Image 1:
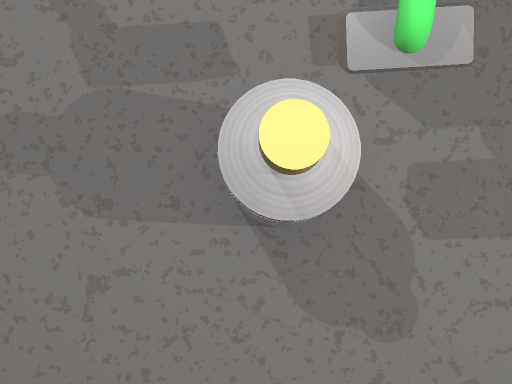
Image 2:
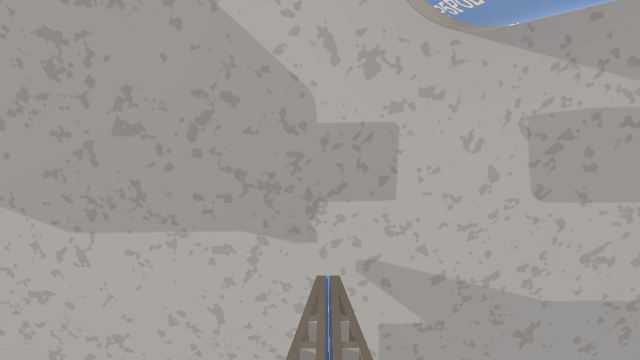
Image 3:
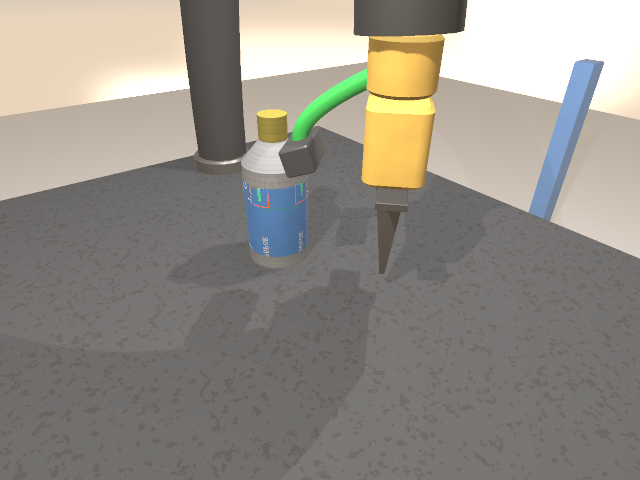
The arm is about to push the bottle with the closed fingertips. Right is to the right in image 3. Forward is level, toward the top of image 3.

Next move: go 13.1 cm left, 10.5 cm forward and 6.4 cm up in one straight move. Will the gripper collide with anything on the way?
Yes.
